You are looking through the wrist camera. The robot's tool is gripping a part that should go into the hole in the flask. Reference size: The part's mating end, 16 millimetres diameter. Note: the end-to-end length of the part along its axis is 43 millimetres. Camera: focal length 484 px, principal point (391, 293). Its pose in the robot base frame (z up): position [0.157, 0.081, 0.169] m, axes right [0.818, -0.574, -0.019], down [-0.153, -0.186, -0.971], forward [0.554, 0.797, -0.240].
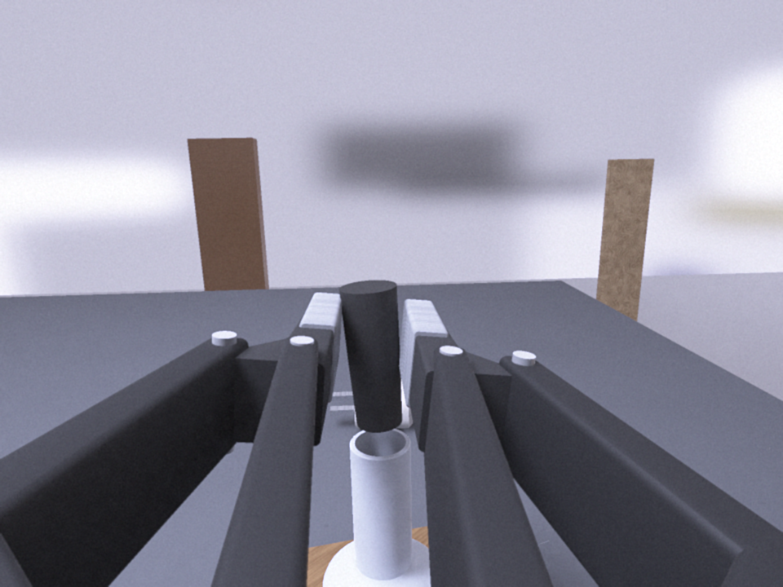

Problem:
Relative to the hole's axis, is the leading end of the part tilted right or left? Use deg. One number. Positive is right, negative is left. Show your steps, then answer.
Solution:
Leading end at (379, 420)
30 mm back along its center line: (371, 330)
If it were straight, that would be at (377, 329)
The difference has a component of 5.4 px left
At about 3.35 px/mm, that's 5.4 / 3.35 = 1.6 mm
Its rear end leans asin(1.6 / 30) = 3° that way, so its leading end points right
So: 3
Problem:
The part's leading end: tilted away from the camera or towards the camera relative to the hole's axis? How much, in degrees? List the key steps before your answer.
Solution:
If it were straight, the part would be seen about 61° from end-on
It's seen about 61° from end-on
Its rear end leans 61 - 61 = 0°
So: 0°
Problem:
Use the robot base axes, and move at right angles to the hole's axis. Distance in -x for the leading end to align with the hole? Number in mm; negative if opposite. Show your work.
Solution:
Move right ≈ 0.1 mm, along [0.84, -0.54, 0.00]
Move away from the camera ≈ 2.4 mm, along [0.54, 0.84, 0.00]
x: 0.1 × 0.84 + 2.4 × 0.54 = 1.4 mm
So: -1.4
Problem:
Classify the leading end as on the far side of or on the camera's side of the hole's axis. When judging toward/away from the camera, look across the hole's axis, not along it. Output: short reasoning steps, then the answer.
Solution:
Leading end at (379, 420), hole at (380, 441)
Gap along the axis ≈ 8.8 mm
Pushed straight in, it lands at (380, 445)
Its miss has a component of 4.0 px towards the camera
Scale that way ≈ 1.69 px/mm
Offset = 4.0 / 1.69 = 2.4 mm
So: camera's side
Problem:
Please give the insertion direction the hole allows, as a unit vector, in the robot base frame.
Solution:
[0.00, 0.00, -1.00]
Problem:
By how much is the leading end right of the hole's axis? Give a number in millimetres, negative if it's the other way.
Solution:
-0.1
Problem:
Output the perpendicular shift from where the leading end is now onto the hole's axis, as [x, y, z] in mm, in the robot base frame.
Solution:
[1.4, 2.0, 0.0]
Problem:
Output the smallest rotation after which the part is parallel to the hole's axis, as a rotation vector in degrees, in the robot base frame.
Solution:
[2, 3, 0]
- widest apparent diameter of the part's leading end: 46 px
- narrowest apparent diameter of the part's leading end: 23 px
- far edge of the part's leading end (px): (379, 409)
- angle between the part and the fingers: 89°
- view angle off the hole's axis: 59°
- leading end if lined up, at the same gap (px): (379, 417)
